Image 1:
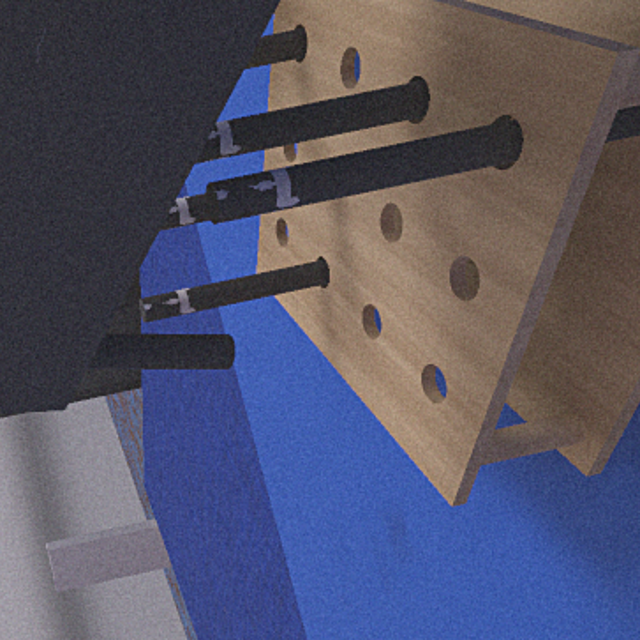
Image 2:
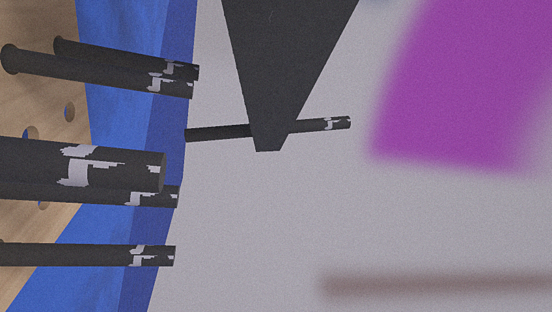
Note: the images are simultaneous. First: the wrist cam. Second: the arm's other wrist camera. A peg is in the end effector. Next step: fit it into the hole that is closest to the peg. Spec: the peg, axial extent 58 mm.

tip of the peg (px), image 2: (185, 135)
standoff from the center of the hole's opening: 33.5 mm
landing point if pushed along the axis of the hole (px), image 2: (72, 121)
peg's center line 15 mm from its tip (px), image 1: (122, 351)
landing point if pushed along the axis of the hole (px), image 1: (460, 301)
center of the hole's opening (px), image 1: (464, 278)
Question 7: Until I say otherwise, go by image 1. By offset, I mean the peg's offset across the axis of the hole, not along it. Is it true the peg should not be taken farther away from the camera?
Yes
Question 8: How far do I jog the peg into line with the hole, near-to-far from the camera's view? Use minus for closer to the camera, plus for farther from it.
-1.7 mm
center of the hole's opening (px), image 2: (69, 112)
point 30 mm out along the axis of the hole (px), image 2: (175, 125)
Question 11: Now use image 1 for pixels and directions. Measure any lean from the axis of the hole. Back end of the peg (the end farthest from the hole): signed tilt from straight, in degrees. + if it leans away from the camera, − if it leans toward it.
-8°
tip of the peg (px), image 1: (227, 351)
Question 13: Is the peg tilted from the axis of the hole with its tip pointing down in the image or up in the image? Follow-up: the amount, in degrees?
down, 12 deg
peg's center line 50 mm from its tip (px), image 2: (326, 124)
